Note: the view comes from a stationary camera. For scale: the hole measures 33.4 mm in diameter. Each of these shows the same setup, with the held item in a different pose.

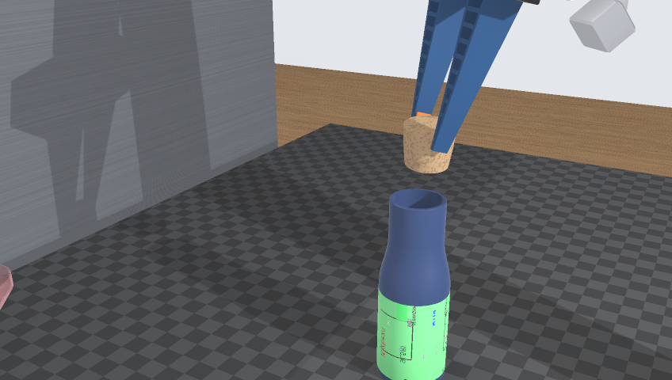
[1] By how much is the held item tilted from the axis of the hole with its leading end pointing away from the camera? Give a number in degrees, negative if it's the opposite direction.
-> 6.7
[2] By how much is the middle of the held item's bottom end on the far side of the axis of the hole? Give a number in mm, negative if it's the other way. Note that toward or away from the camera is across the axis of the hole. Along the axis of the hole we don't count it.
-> 11.6
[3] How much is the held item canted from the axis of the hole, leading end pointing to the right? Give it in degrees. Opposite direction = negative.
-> -2.6
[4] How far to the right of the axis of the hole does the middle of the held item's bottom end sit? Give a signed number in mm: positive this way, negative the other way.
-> 4.4
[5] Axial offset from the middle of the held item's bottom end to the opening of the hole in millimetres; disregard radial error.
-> 21.2 mm

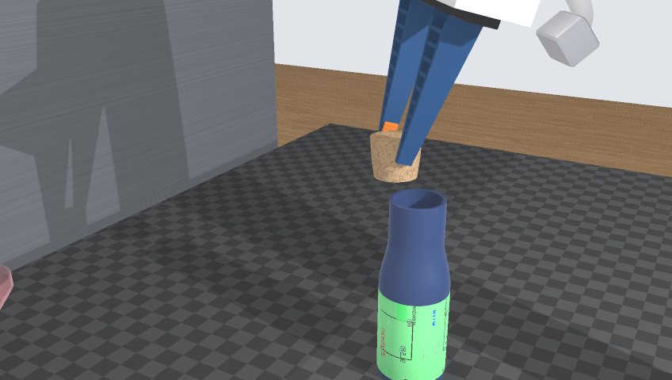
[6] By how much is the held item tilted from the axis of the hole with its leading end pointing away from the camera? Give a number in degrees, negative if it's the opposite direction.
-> -3.4
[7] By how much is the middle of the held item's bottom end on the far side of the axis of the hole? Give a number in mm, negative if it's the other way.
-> 11.1
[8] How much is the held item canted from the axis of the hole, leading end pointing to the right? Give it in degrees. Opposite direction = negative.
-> 1.1
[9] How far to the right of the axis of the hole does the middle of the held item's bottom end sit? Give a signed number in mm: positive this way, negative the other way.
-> -15.8
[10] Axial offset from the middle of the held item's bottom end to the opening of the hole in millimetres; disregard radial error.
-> 11.7 mm

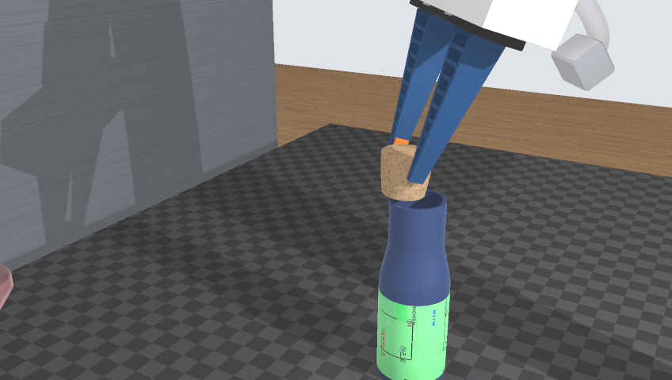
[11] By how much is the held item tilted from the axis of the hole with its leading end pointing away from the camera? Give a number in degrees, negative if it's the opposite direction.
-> 2.3
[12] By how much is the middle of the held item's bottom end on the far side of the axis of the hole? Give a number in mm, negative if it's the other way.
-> 2.8
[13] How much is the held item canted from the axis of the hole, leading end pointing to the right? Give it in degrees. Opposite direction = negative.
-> -3.9
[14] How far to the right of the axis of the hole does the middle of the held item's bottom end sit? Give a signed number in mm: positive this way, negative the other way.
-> -10.0
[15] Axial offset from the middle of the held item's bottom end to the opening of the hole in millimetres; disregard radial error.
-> 3.6 mm

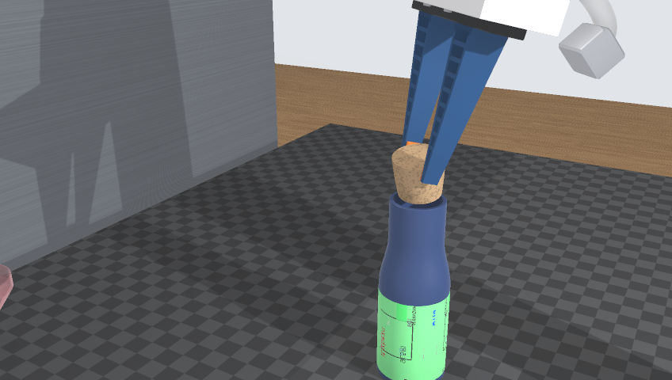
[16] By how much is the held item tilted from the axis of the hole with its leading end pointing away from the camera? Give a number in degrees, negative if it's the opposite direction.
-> 10.8
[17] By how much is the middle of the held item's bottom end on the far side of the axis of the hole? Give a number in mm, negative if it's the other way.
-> 3.3
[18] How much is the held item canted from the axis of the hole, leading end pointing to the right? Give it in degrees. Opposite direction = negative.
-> 3.9
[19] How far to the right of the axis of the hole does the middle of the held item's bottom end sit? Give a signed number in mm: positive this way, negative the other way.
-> 0.9
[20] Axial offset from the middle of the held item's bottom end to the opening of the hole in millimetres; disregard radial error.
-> 3.5 mm
